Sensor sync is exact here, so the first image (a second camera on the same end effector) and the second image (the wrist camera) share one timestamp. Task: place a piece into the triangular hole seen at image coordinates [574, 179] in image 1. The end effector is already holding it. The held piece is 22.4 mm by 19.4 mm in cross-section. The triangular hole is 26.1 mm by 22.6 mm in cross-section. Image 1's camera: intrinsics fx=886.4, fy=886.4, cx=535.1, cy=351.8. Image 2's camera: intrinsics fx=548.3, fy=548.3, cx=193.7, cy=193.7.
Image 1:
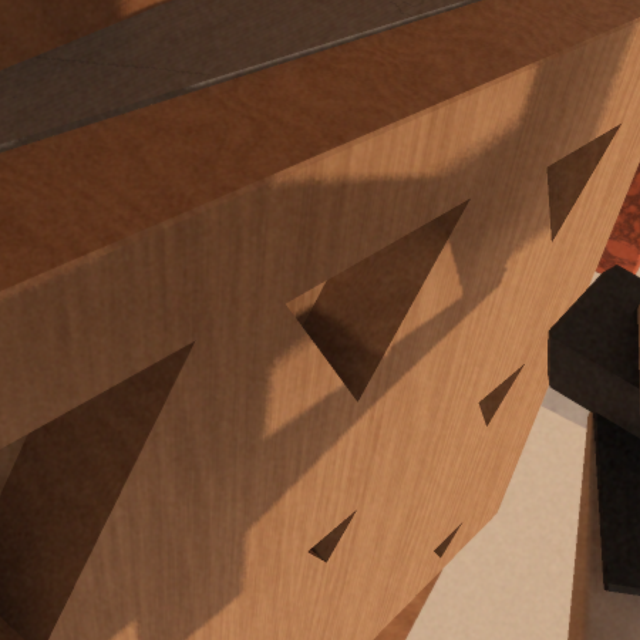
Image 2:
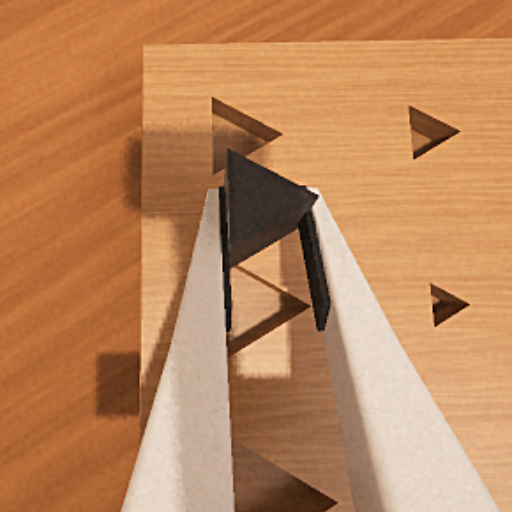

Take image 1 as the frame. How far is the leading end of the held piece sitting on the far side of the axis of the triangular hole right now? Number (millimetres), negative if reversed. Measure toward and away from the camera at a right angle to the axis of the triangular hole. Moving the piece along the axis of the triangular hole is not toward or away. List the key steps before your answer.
Image 1: leading end at (566, 325), triangular hole at (574, 179)
Image 2: leading end at (247, 231), triangular hole at (236, 134)
Let g be the gap along the axis, d the offset away from image 1's camera, and s the offset downward in image 1
s ≈ 21.0 mm
In image 1 it looks 10.4 mm out along the axis: 0.95 g + 0.33 d - 0.02 s = 10.4
In image 2 it looks -24.7 mm out along the axis: 0.31 g + 0.86 d - 0.41 s = -24.7
Solving: g = 20.4 mm, d = -26.1 mm
=> -26.1
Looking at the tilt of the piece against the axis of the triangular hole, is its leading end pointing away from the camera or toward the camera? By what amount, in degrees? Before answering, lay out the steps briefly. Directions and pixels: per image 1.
Leading end at (566, 325)
10 mm back along its center line: (623, 359)
If it were straight, that would be at (620, 362)
The difference has a component of 1.0 px away from the camera
At about 1.31 px/mm, that's 1.0 / 1.31 = 0.8 mm
Its rear end leans asin(0.8 / 10) = 5° that way, so its leading end points toward the camera
=> 5 degrees toward
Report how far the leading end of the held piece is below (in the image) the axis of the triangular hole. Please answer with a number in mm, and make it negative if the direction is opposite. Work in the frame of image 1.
21.0
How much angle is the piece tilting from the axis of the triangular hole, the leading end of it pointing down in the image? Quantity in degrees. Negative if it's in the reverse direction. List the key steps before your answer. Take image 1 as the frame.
Leading end at (566, 325)
10 mm back along its center line: (623, 359)
If it were straight, that would be at (620, 362)
The difference has a component of 3.8 px up in the image
At about 6.72 px/mm, that's 3.8 / 6.72 = 0.6 mm
Its rear end leans asin(0.6 / 10) = 3° that way, so its leading end points down in the image
=> 3
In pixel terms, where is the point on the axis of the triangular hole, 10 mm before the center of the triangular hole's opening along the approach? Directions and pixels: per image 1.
(619, 206)
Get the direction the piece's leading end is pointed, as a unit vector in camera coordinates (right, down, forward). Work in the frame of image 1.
[-0.84, -0.50, 0.19]
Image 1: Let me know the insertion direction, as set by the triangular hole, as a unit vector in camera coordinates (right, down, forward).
[-0.79, -0.55, 0.26]
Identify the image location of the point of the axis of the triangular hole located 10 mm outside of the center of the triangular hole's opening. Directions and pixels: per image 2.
(237, 124)
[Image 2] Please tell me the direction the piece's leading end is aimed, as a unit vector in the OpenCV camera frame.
[0.02, 0.29, 0.96]
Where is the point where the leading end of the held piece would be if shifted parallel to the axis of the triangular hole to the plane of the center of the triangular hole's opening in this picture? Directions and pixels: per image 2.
(242, 240)
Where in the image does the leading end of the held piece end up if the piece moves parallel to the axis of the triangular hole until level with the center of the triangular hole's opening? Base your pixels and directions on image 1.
(461, 255)
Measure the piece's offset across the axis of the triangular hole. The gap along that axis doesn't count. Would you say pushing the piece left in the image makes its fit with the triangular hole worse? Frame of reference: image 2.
No
